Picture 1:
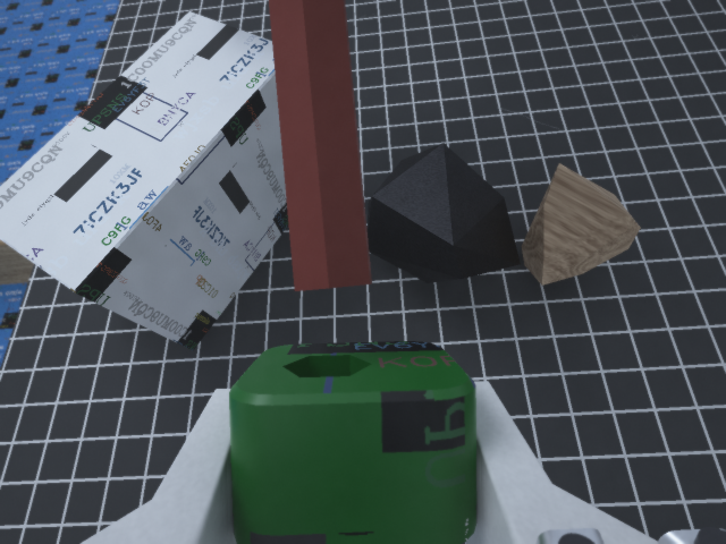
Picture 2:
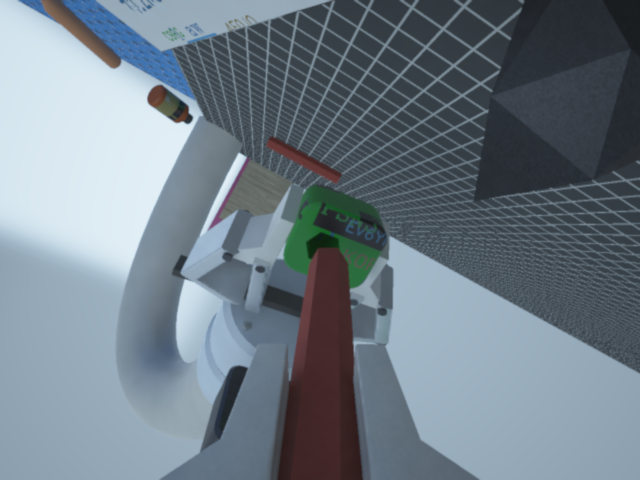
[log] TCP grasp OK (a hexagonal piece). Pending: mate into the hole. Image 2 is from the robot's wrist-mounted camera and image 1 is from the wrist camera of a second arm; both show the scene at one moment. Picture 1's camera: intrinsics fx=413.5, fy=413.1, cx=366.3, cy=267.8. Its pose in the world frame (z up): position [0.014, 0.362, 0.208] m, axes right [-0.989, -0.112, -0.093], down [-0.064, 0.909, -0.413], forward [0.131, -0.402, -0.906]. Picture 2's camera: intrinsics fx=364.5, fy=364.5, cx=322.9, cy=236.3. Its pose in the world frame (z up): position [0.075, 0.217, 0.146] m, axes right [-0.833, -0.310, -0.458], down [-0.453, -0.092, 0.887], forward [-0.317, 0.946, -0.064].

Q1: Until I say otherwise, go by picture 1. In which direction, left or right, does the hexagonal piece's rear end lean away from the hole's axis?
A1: Left
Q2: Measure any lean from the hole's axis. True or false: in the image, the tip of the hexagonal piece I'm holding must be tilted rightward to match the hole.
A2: False
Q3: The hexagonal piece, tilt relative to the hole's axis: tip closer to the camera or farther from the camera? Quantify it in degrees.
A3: 4.5° closer
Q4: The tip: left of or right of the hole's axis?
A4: Right
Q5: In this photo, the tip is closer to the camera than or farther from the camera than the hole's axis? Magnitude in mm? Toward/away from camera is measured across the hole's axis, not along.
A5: 1 mm farther
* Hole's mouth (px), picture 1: (327, 365)
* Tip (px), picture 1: (335, 287)
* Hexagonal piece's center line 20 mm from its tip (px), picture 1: (324, 167)
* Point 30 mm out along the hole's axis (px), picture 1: (323, 179)
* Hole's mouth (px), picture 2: (323, 248)
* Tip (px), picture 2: (328, 263)
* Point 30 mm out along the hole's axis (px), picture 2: (323, 294)
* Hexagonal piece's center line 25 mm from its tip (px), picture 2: (326, 300)
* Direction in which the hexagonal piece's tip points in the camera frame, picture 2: [0.03, -0.36, 0.93]
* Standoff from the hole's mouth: 13 mm
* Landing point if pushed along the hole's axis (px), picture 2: (328, 246)
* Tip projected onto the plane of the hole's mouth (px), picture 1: (336, 362)
